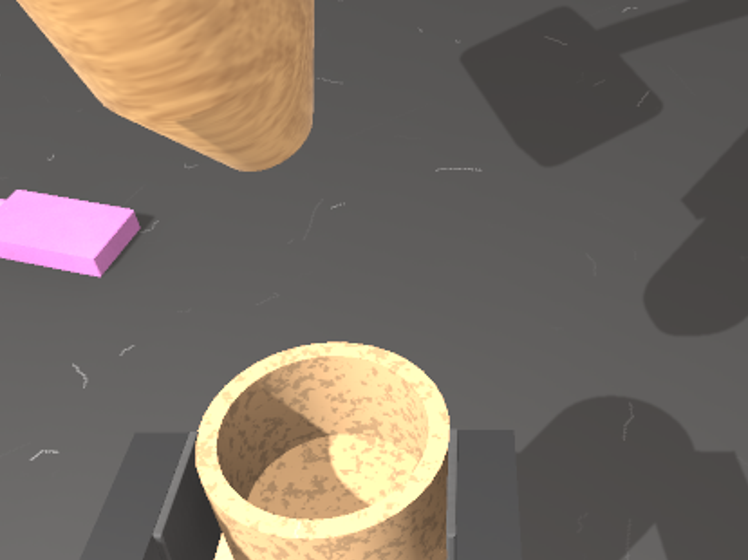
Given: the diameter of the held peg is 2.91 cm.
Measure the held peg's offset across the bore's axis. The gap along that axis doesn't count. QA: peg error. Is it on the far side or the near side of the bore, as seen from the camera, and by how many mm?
Far side, 18.7 mm

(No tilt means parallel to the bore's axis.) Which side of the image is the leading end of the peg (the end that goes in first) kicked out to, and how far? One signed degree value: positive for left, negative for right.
-16.8°

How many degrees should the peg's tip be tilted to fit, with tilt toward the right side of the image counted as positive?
-16.8°

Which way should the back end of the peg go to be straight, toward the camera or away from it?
Away from the camera, by 10.3°.
